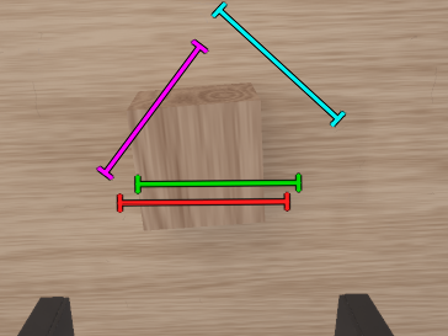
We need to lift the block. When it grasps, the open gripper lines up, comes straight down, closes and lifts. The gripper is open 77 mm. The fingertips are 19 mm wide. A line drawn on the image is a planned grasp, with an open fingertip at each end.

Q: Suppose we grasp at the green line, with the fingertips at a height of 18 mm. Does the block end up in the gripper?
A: Yes
